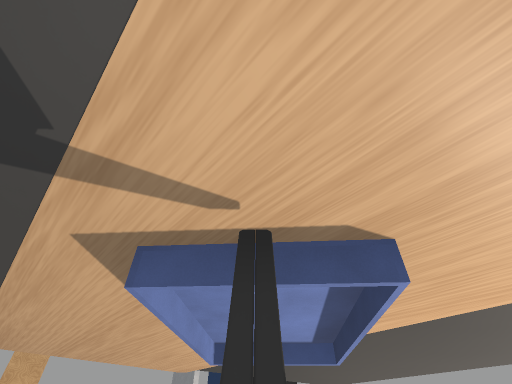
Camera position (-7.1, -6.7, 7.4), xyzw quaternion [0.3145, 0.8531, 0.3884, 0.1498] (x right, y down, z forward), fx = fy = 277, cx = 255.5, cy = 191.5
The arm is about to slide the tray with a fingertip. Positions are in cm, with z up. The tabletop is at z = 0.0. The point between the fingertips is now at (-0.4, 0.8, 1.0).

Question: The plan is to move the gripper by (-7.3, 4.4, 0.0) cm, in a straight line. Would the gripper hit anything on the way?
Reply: No.
